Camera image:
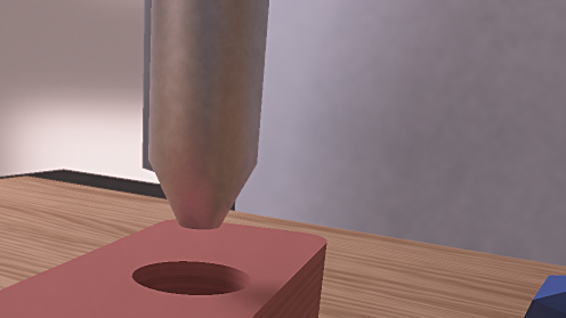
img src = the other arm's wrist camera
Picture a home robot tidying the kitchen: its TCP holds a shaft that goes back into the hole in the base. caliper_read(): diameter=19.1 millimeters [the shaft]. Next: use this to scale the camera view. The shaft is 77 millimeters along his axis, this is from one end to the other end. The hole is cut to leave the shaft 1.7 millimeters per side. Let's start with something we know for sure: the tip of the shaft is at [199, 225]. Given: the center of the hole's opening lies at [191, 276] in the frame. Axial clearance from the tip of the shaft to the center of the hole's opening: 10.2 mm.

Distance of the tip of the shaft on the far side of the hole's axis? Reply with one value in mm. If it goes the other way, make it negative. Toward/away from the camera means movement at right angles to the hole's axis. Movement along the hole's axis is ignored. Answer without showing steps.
-1.3
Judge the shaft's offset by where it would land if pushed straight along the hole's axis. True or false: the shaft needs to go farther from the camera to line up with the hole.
True
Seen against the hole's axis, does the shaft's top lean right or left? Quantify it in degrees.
0.0°
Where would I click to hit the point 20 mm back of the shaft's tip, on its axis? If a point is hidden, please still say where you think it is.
[205, 109]
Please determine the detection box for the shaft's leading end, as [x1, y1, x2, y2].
[179, 220, 220, 229]
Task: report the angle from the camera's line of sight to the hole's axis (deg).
73.8
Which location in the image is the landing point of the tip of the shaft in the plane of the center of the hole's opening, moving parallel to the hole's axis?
[196, 279]
